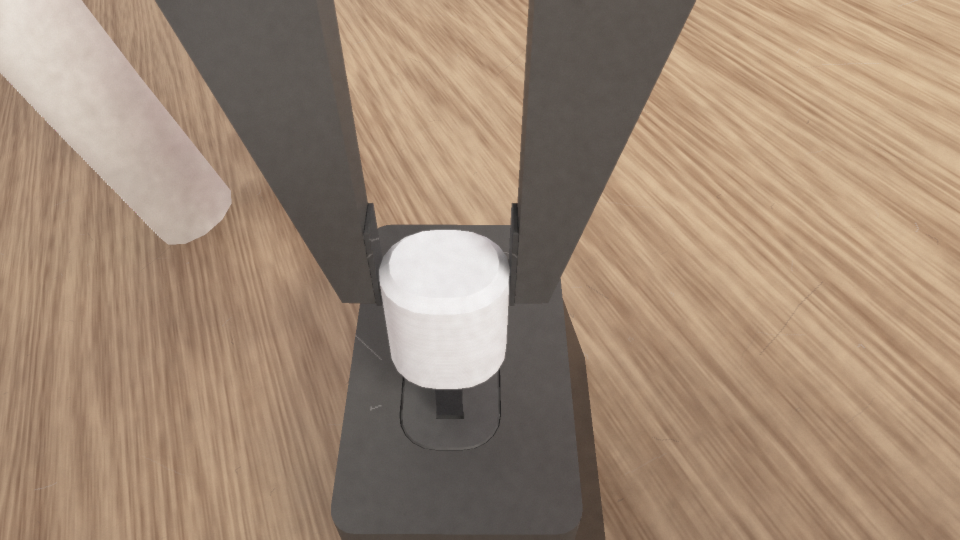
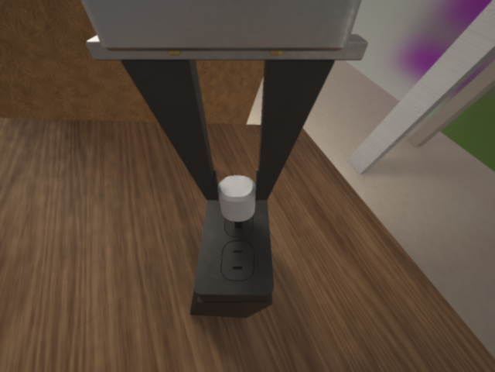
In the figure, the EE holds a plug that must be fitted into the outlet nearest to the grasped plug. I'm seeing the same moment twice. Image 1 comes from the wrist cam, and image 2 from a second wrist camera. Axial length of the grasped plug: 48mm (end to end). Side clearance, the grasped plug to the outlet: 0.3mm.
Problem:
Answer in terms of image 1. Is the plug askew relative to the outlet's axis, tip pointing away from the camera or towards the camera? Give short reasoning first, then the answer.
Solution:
If it were straight, the plug would be seen about 30° from end-on
It's seen about 32° from end-on
Its rear end leans 32 - 30 = 2° away from the camera, so its tip points towards the camera
Answer: towards
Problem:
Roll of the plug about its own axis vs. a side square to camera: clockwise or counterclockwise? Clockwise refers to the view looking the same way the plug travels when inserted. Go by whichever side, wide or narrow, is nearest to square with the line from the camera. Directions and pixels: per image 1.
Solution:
clockwise
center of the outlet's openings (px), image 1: [450, 392]
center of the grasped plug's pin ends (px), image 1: [450, 391]
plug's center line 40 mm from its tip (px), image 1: [445, 287]
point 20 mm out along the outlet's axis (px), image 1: [448, 348]
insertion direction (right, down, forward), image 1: [0.00, 0.65, 0.76]
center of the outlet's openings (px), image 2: [239, 220]
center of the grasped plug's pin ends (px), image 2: [239, 220]
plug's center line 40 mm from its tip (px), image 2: [237, 192]
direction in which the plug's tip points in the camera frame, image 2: [0.00, 0.62, 0.79]
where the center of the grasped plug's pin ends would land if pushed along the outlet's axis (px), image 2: [239, 220]
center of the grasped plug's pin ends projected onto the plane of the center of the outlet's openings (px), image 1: [450, 392]
